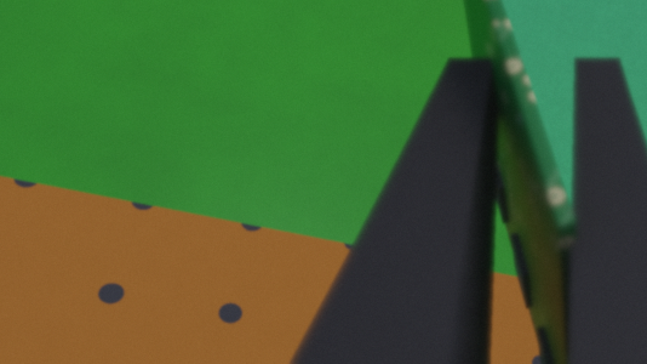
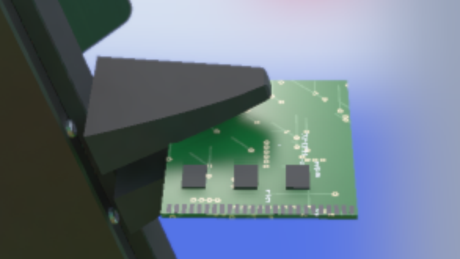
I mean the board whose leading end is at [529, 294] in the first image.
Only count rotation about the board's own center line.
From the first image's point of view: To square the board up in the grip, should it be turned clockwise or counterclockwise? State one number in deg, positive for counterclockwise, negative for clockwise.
-17
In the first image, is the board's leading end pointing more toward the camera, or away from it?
Away
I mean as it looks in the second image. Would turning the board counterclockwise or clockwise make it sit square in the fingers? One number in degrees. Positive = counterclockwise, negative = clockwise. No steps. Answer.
17
